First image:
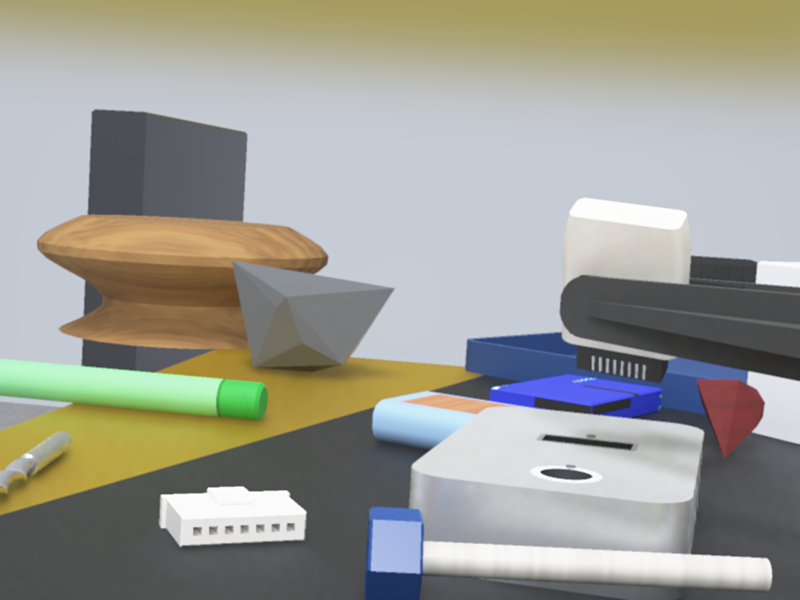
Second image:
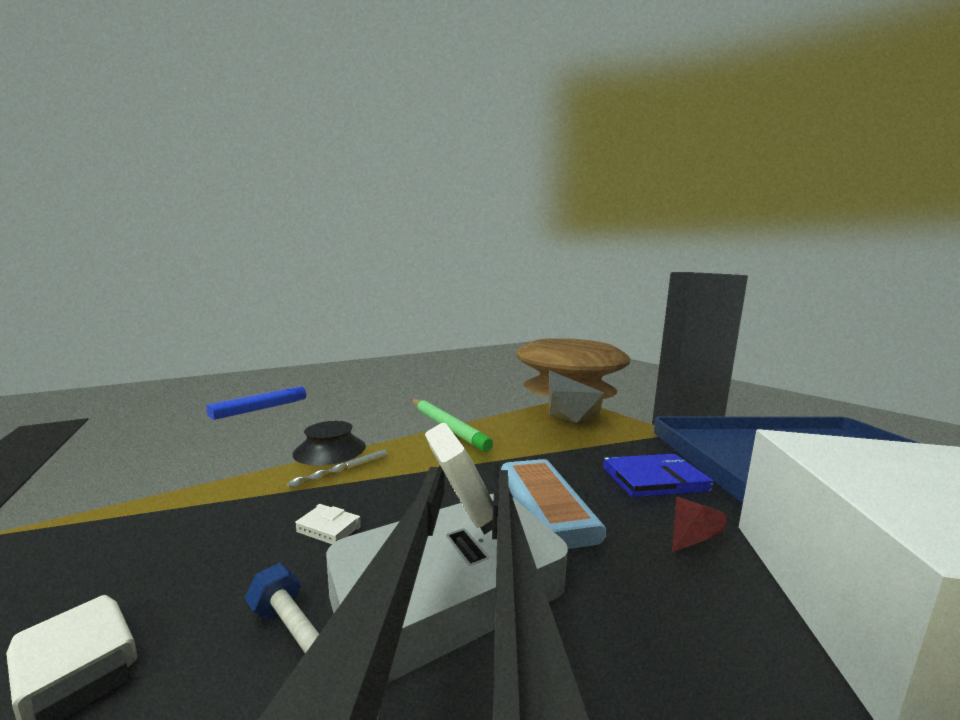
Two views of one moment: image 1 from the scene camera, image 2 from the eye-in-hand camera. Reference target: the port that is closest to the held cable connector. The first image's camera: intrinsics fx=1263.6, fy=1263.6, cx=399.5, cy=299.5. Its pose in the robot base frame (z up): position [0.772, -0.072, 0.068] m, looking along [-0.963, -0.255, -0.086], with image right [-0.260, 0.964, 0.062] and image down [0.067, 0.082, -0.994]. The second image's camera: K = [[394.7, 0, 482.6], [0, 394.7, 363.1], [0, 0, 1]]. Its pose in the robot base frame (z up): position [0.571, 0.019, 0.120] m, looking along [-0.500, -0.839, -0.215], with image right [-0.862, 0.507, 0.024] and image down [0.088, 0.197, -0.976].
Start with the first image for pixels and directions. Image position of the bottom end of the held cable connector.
(622, 368)

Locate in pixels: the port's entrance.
(587, 442)

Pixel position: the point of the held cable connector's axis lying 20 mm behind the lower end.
(625, 286)

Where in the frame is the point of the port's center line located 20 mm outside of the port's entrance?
(594, 348)

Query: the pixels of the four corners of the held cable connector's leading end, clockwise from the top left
(584, 353), (668, 368), (660, 384), (576, 369)

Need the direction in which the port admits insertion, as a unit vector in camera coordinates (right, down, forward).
[-0.06, 0.99, 0.09]

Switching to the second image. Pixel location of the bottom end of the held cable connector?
(482, 514)

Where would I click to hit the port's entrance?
(466, 545)

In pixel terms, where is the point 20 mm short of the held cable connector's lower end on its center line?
(462, 476)

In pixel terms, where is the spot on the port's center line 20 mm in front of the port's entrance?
(467, 499)

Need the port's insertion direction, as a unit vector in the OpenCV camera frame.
[-0.02, 0.98, 0.21]

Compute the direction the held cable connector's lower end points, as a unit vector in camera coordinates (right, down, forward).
[0.36, 0.84, 0.41]

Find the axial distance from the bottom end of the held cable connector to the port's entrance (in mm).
15.9

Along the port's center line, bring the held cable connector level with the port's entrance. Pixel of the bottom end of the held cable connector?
(481, 551)

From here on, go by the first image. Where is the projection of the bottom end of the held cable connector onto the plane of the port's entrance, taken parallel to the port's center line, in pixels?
(616, 442)

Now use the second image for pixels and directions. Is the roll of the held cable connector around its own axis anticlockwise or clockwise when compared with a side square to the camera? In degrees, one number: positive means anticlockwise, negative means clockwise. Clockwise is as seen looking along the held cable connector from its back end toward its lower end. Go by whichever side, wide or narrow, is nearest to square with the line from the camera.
3

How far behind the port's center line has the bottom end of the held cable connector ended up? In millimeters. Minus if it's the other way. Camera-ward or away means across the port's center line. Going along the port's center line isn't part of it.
-3.3

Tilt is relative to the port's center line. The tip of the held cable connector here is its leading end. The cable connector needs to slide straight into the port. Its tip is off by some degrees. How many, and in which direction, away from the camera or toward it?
14 degrees, away from the camera.

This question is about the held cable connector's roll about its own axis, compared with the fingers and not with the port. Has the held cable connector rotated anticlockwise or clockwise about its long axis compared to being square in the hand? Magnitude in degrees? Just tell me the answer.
28 deg anticlockwise

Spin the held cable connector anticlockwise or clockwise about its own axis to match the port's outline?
anticlockwise

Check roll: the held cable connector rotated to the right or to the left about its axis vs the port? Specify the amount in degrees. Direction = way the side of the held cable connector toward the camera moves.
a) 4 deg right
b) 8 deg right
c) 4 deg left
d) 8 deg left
d

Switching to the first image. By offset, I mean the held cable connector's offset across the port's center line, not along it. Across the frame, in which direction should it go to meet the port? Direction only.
left

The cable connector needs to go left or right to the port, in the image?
Left
